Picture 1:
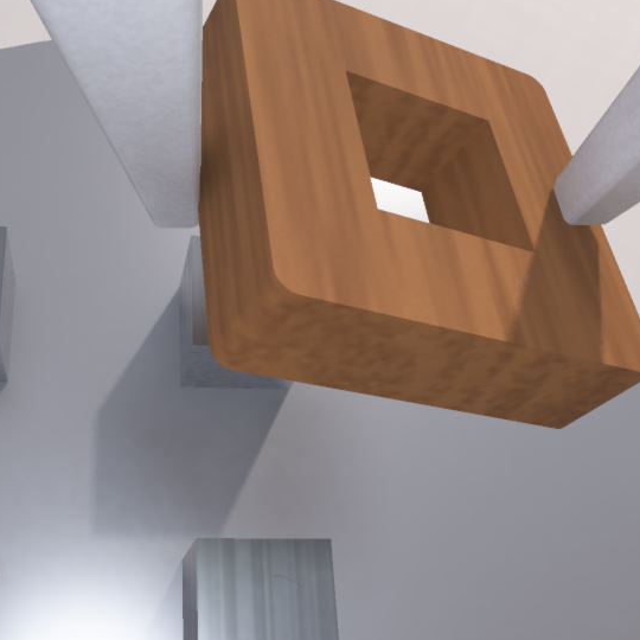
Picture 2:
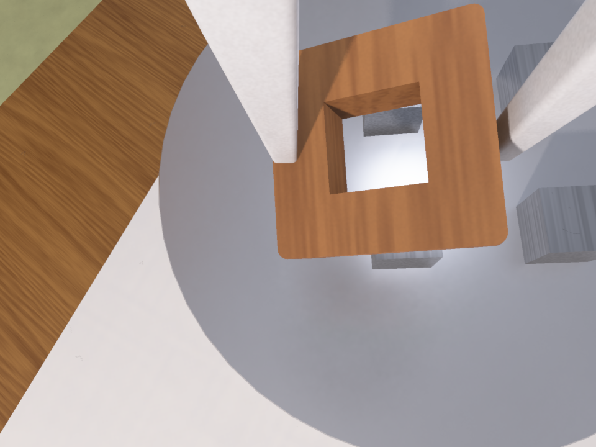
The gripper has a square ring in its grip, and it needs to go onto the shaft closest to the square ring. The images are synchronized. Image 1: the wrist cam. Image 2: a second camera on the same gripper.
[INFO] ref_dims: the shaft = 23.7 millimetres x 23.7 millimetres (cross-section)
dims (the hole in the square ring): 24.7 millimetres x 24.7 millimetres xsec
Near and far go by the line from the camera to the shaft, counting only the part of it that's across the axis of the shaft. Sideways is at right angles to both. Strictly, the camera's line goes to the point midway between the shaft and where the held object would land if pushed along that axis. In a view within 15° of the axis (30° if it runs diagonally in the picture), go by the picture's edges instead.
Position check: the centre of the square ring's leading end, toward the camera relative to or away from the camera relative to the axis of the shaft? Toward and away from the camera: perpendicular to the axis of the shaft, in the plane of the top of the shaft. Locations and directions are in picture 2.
away
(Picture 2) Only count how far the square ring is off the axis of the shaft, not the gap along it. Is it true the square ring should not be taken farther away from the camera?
Yes
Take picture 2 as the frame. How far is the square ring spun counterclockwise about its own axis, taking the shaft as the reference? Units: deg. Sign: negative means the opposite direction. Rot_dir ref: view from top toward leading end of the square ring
0
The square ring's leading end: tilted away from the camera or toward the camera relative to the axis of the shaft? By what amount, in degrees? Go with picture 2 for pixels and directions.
away, 16°
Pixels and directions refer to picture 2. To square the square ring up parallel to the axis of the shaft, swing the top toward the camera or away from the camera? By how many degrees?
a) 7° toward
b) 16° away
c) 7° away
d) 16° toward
b
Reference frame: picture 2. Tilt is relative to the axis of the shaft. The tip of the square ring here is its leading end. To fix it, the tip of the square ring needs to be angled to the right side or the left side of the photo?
It needs to be angled to the left side.
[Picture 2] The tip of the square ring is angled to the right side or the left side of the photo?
It is angled to the right side.
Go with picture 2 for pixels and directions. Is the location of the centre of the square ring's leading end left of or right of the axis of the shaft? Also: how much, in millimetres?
left, 12.8 mm
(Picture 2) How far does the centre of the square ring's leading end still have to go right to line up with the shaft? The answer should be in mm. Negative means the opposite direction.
12.8
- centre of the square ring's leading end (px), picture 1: [369, 234]
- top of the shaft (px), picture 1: [252, 291]
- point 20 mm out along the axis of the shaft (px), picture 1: [273, 239]
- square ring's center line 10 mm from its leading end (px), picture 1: [410, 190]
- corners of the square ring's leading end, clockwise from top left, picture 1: [184, 51], [475, 147], [570, 432], [209, 367]
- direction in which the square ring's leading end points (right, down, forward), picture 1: [-0.41, 0.51, 0.75]
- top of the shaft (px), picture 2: [406, 226]
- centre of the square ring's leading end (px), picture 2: [386, 153]
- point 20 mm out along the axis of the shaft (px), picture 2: [413, 210]
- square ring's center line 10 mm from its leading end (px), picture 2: [378, 145]
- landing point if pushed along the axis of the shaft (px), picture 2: [377, 198]
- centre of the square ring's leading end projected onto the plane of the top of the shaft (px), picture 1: [303, 344]
